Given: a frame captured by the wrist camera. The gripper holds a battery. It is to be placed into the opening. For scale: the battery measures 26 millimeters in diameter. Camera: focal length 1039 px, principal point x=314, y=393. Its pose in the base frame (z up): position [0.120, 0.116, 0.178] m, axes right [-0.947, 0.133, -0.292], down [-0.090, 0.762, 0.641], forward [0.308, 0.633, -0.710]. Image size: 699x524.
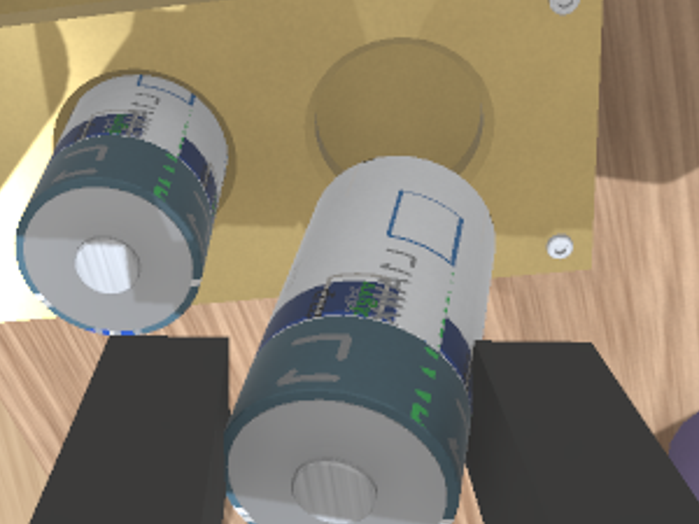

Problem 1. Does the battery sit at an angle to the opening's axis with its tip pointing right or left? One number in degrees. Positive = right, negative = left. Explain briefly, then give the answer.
Tip at x=402, y=238
50 mm back along its center line: x=335, y=486
If it were straight, that would be at x=415, y=492
The difference has a component of 79.5 px left
At about 9.56 px/mm, that's 79.5 / 9.56 = 8.3 mm
Its rear end leans asin(8.3 / 50) = 10° that way, so its tip points right
Answer: +10
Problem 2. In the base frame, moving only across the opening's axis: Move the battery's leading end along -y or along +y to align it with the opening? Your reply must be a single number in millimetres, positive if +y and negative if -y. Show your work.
Move right ≈ 0.3 mm, along [-0.97, 0.03, -0.26]
Move to the far side ≈ -4.3 mm, along [0.03, 1.00, 0.01]
y: 0.3 × 0.03 + -4.3 × 1.0 = -4.3 mm
Answer: -4.3
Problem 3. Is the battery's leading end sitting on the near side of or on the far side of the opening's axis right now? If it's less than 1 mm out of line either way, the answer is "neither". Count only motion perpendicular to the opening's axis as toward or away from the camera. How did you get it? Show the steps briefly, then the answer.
Tip at x=402, y=238, opening at x=399, y=130
Gap along the axis ≈ 25.0 mm
Pushed straight in, it lands at x=398, y=156
Its miss has a component of 25.2 px to the far side
Scale that way ≈ 5.81 px/mm
Offset = 25.2 / 5.81 = 4.3 mm
Answer: far side
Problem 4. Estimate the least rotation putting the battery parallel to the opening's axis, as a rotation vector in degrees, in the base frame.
[-1, -10, 0]
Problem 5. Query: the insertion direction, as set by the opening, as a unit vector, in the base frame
[0.26, 0.00, -0.97]
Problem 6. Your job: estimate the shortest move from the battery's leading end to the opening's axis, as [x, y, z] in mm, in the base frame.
[-0.5, -4.3, -0.1]
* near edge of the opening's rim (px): x=394, y=48
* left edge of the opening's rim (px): x=315, y=137
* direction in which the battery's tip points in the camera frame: [0.20, -0.63, 0.75]
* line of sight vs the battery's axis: 32°
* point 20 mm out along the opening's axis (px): x=402, y=193
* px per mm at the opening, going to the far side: 5.9
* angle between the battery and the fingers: 20°
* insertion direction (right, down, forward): [0.04, -0.64, 0.77]
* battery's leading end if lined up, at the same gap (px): x=403, y=211
